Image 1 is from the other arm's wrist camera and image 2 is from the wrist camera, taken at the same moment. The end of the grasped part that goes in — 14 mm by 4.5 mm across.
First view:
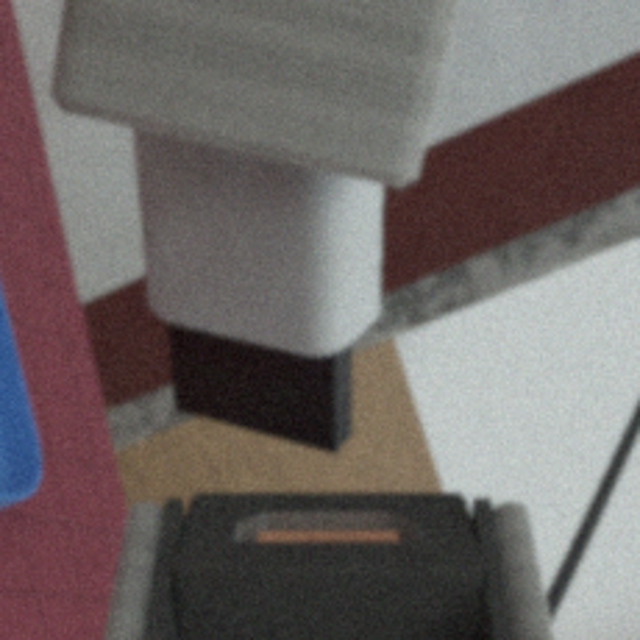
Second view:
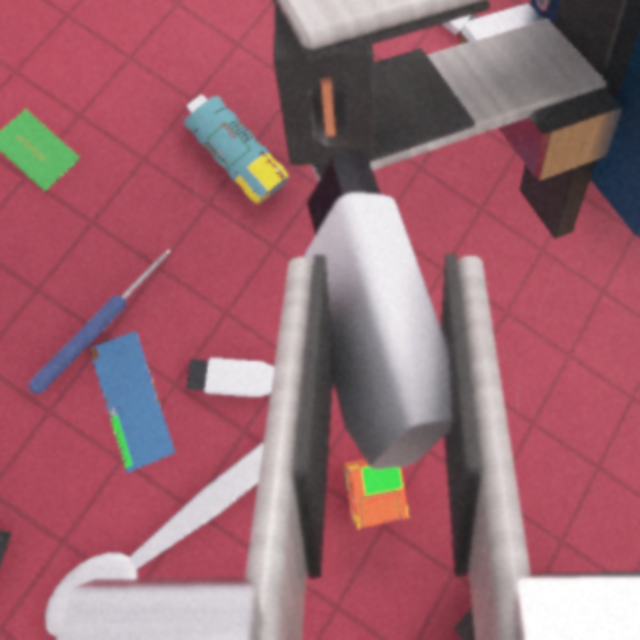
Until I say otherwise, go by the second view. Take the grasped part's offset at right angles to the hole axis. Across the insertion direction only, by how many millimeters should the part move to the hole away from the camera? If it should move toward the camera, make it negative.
-4.7 mm
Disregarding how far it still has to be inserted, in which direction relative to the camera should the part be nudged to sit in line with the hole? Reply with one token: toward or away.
toward
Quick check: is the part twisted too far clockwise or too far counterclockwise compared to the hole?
clockwise
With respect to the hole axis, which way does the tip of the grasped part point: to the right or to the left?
left
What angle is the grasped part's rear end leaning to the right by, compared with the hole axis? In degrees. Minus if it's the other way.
11
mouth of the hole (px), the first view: (328,526)
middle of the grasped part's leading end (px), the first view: (267,419)
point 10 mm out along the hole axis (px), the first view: (328,408)
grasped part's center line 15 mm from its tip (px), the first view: (260,237)
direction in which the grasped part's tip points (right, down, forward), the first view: [0.00, 0.86, 0.51]
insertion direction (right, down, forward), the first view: [0.00, 0.94, 0.34]
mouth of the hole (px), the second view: (328,114)
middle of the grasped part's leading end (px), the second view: (332,181)
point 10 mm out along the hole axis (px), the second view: (331,165)
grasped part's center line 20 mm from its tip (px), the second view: (367,296)
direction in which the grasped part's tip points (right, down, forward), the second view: [-0.28, -0.74, 0.61]
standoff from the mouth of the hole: 9.1 mm
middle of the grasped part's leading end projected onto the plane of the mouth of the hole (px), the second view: (330,135)
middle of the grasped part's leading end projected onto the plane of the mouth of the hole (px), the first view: (269,526)
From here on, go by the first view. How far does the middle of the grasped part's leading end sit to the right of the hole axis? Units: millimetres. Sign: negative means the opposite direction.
-4.7
